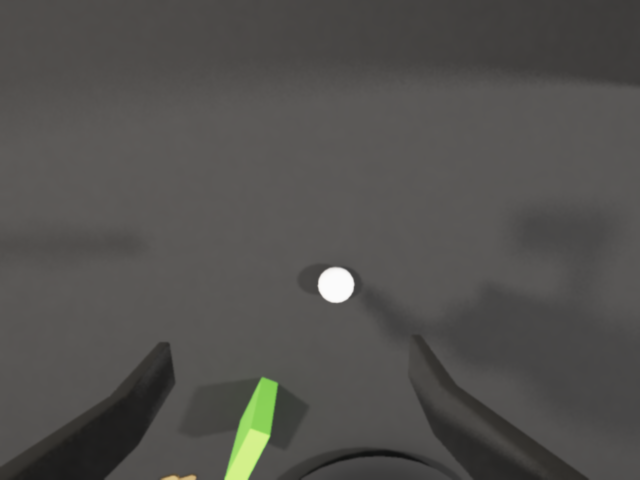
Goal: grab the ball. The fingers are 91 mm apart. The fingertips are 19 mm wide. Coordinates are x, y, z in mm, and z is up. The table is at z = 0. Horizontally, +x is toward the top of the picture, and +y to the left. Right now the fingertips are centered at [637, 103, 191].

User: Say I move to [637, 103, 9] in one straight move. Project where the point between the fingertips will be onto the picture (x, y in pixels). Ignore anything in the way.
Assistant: [303, 241]

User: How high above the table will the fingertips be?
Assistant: 9 mm

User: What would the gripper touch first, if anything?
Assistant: Nothing

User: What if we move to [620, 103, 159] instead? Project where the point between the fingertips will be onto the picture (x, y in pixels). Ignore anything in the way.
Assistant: [296, 351]

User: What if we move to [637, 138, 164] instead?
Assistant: [219, 326]
